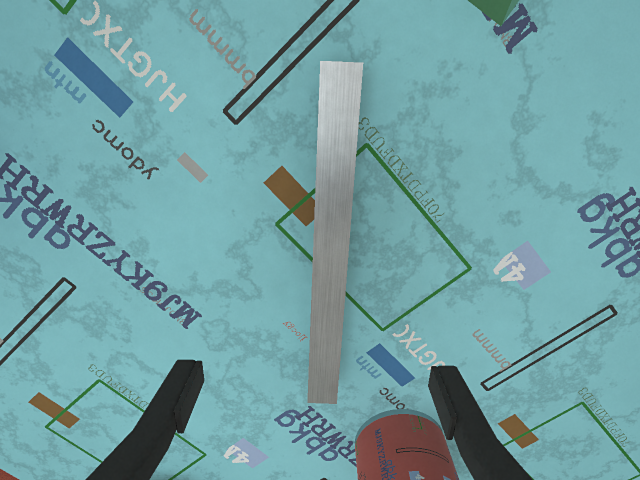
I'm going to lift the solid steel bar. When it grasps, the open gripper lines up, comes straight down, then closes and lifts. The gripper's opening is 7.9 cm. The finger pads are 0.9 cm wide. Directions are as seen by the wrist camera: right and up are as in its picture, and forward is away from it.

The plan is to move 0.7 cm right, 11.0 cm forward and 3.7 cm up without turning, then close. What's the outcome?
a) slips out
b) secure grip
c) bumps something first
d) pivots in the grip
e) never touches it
b

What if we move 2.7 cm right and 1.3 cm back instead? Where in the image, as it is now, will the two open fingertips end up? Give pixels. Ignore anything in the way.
(275, 384) and (525, 390)
